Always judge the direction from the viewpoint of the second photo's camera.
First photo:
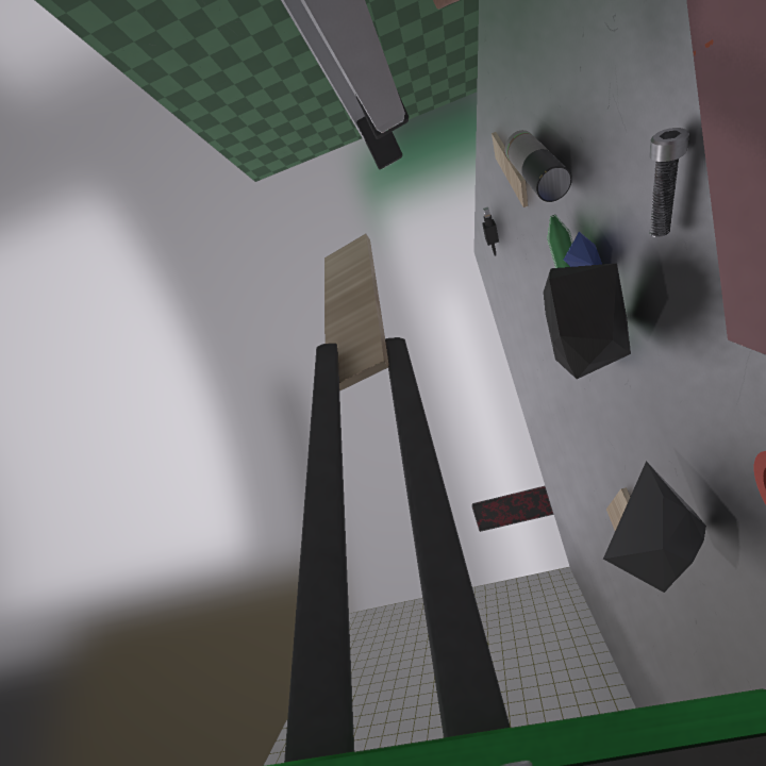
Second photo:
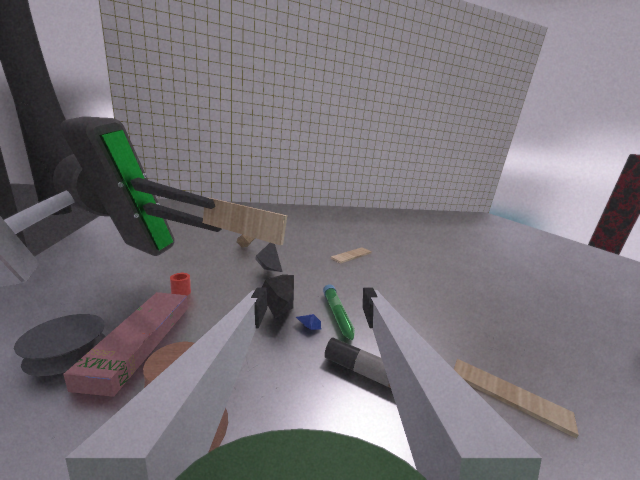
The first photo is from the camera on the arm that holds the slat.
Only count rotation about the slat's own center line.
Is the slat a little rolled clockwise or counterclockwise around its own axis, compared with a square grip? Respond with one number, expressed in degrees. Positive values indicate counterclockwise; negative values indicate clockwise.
-28
